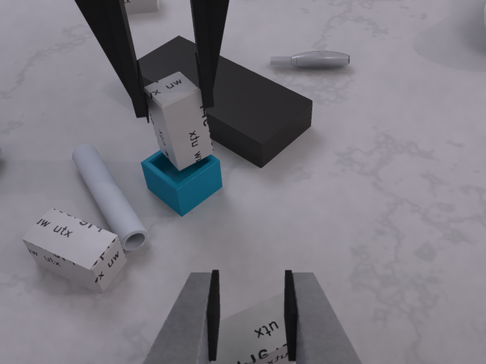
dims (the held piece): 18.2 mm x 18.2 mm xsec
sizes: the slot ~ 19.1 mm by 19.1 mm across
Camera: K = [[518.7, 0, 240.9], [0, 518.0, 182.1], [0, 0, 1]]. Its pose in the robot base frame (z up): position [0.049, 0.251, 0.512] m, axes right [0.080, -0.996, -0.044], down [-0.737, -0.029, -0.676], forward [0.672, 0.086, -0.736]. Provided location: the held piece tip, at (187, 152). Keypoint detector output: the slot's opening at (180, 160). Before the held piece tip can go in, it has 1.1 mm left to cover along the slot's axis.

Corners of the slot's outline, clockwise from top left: (150, 161), (182, 140), (209, 159), (177, 182)
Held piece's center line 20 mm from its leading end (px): (178, 118)
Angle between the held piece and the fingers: 5°
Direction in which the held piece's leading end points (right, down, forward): [0.12, 0.70, 0.70]
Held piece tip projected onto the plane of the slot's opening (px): (187, 154)
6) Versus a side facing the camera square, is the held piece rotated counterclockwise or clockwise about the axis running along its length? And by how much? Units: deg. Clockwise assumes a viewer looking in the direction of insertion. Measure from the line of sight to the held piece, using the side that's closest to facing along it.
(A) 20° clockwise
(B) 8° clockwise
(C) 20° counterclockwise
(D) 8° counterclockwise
C
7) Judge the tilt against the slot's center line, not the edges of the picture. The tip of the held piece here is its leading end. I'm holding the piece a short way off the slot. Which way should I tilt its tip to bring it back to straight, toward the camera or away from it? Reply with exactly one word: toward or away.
away
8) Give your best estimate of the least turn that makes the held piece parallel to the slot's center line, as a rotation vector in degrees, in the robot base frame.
[4, -2, 0]
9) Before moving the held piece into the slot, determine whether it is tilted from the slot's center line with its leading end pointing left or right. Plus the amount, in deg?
4° right
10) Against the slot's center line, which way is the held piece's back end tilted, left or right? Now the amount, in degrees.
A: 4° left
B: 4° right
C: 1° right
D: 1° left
A
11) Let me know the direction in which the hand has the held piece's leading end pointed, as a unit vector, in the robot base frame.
[-0.03, -0.07, -1.00]
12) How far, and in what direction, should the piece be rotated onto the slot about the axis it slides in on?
10 degrees counterclockwise
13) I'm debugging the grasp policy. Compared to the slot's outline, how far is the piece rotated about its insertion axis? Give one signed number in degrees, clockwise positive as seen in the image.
10°
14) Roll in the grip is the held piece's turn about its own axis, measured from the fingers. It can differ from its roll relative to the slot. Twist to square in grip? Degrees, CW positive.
+25°
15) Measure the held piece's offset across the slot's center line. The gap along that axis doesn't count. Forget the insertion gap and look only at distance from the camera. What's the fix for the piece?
Move it toward the camera.
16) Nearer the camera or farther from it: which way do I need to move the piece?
Nearer the camera.
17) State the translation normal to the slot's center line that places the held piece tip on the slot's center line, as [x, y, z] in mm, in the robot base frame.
[-4.2, 2.8, 0.0]
